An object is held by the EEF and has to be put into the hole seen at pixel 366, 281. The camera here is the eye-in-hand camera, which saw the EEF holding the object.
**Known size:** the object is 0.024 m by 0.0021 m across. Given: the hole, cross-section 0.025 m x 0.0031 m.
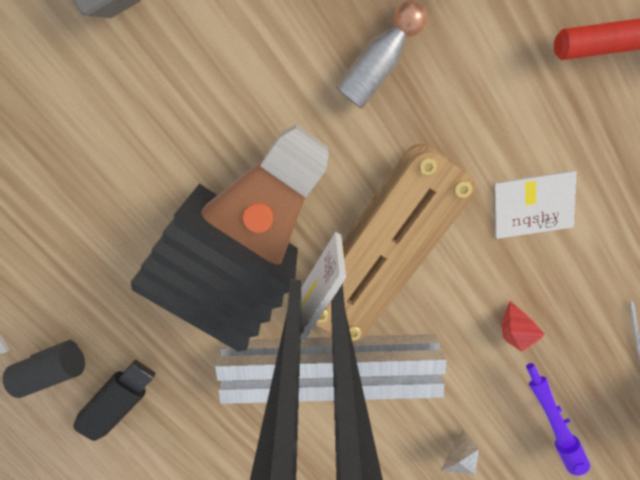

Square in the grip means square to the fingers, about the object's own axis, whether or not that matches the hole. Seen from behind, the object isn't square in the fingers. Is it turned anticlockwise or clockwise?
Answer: clockwise
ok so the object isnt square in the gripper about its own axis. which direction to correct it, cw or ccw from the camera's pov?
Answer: ccw
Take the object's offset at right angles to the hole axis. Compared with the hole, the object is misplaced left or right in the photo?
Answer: Left
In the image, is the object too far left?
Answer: Yes
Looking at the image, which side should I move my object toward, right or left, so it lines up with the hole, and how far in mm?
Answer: Right, 15.8 mm
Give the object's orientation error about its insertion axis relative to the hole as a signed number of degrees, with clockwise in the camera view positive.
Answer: -3°
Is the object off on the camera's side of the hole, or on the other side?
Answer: the camera's side
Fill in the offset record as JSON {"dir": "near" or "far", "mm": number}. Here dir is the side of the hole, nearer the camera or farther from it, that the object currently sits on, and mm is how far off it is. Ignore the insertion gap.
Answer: {"dir": "near", "mm": 21.5}
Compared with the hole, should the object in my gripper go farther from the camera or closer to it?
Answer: It should go farther from the camera.
